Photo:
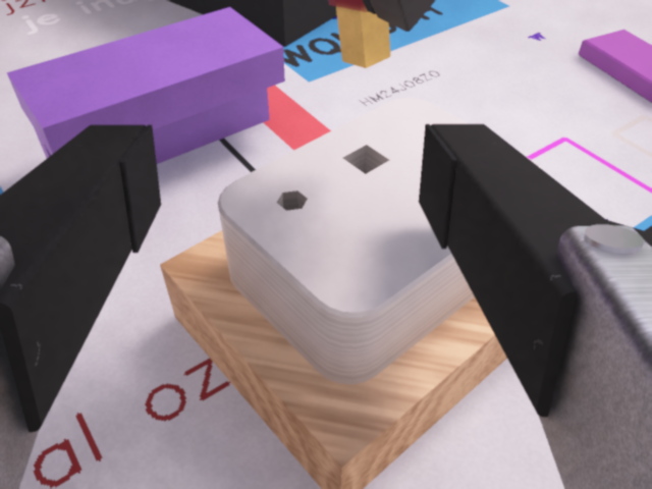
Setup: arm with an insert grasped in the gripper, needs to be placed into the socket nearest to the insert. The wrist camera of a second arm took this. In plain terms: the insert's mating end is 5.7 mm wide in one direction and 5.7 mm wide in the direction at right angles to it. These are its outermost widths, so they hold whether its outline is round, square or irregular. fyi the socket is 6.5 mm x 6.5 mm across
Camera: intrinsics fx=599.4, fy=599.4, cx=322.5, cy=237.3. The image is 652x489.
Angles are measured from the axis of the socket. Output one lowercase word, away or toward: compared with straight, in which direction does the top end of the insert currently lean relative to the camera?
away
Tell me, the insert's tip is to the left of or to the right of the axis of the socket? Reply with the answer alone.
left
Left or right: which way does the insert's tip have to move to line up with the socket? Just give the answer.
right
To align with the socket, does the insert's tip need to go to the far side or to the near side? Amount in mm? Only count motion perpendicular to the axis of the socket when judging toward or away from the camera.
far side, 0.6 mm
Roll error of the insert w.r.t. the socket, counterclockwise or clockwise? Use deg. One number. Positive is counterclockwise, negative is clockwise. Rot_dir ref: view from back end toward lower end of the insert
0.0
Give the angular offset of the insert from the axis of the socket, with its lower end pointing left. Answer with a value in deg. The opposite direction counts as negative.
-8.3
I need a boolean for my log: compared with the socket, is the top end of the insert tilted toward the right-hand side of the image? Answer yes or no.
no
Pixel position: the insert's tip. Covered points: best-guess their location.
[366, 59]
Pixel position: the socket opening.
[366, 158]
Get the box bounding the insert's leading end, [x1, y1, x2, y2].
[342, 51, 390, 69]
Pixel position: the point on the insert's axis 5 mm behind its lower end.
[363, 29]
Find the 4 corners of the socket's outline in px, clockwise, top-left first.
[342, 157], [366, 144], [390, 160], [365, 174]
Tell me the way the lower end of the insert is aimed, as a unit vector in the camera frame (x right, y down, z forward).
[0.13, 0.80, 0.59]
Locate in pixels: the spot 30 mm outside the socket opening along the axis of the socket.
[376, 4]
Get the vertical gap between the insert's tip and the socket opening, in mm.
21.0 mm
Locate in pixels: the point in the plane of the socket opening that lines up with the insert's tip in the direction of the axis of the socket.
[360, 160]
